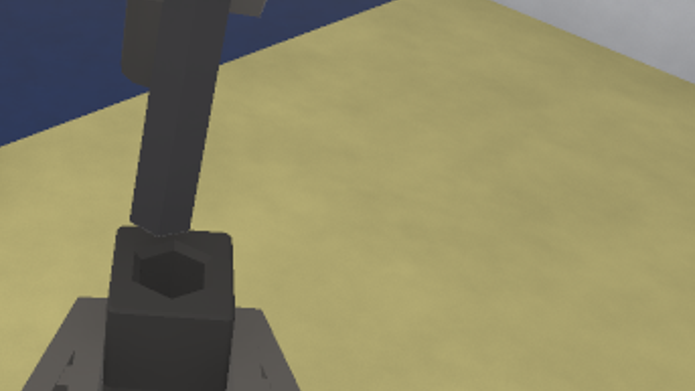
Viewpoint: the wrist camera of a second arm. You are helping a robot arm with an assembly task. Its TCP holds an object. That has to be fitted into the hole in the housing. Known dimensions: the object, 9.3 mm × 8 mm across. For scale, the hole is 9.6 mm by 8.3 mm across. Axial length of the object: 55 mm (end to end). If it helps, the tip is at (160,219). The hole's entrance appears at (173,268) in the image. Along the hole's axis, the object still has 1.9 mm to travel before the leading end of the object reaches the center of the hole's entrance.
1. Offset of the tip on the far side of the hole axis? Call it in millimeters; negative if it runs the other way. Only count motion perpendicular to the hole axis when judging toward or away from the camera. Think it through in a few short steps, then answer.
Tip at (160,219), hole at (173,268)
Gap along the axis ≈ 1.9 mm
Pushed straight in, it lands at (159,231)
Its miss has a component of 35.5 px farther from the camera
Scale that way ≈ 4.79 px/mm
Offset = 35.5 / 4.79 = 7.4 mm
So: 7.4
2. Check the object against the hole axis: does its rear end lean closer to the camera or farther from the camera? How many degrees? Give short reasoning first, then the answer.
Tip at (160,219)
30 mm back along its center line: (194,14)
If it were straight, that would be at (175,16)
The difference has a component of 3.6 px farther from the camera
At about 3.4 px/mm, that's 3.6 / 3.4 = 1.1 mm
Its rear end leans asin(1.1 / 30) = 2° that way, so its tip points closer to the camera
So: 2 degrees farther
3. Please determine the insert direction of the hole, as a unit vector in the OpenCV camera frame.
[-0.08, 0.91, 0.40]
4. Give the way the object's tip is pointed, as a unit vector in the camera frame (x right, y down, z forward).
[-0.15, 0.92, 0.37]
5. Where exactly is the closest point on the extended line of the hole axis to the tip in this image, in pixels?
(174,256)
